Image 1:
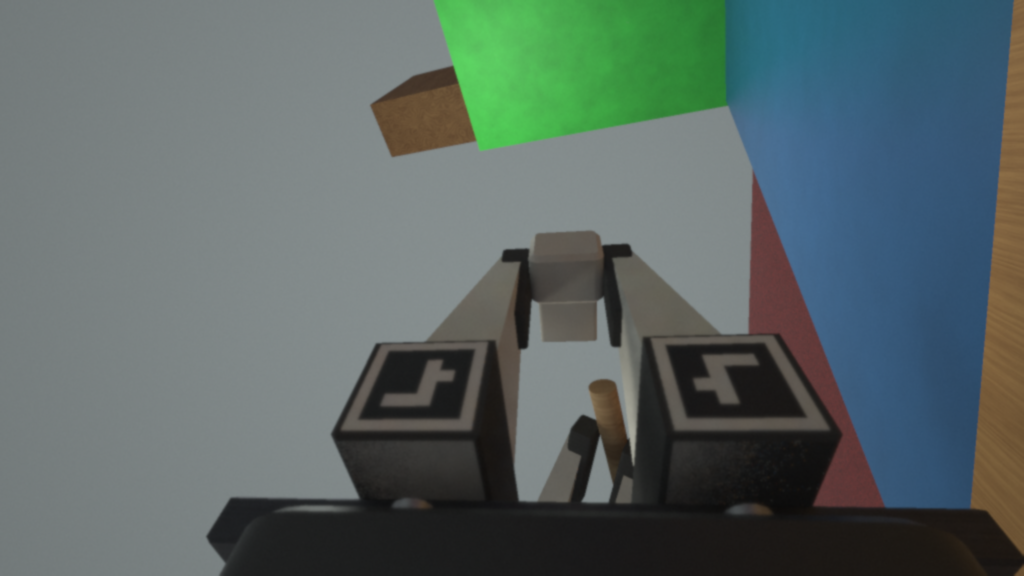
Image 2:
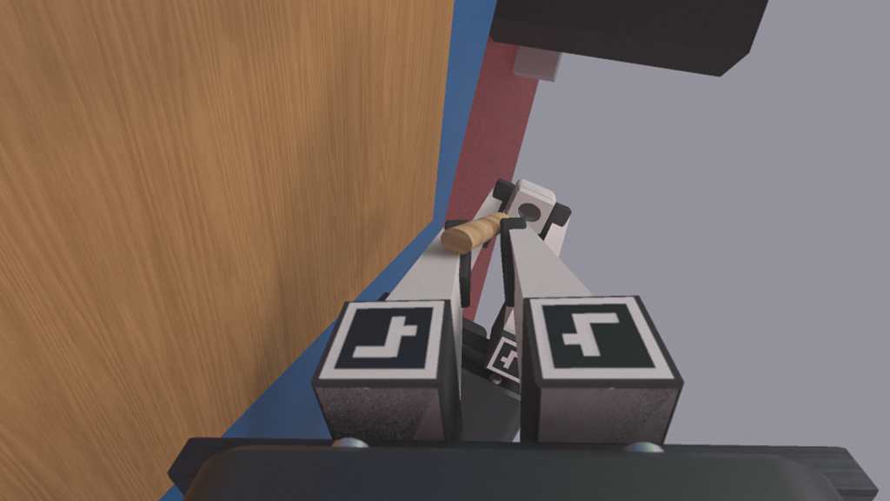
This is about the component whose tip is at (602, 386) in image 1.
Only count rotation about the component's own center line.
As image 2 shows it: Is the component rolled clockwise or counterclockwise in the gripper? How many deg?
clockwise, 20 degrees

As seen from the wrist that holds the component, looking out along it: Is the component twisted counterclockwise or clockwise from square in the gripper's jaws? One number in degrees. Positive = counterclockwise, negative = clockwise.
-20

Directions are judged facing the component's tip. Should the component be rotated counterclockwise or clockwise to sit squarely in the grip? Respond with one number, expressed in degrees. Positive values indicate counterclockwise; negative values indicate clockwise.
-20
